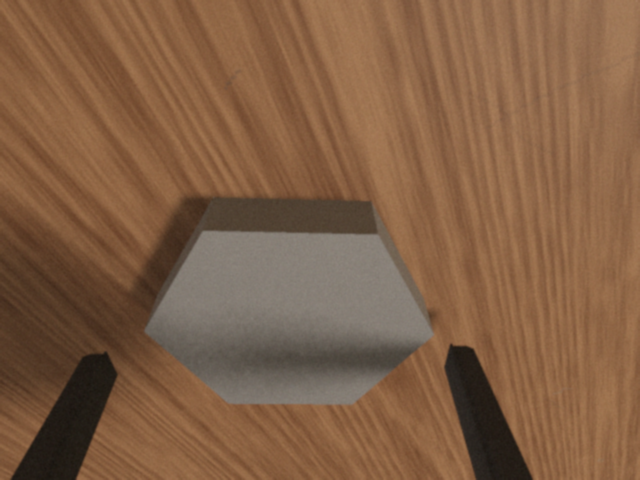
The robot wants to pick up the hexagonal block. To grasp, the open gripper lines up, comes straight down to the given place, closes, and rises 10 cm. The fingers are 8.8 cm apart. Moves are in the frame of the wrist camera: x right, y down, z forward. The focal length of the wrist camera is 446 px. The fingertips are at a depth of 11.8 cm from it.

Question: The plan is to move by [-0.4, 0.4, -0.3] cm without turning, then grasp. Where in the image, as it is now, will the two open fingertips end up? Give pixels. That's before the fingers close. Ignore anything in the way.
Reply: [92, 382] and [435, 374]

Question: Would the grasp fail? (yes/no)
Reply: yes
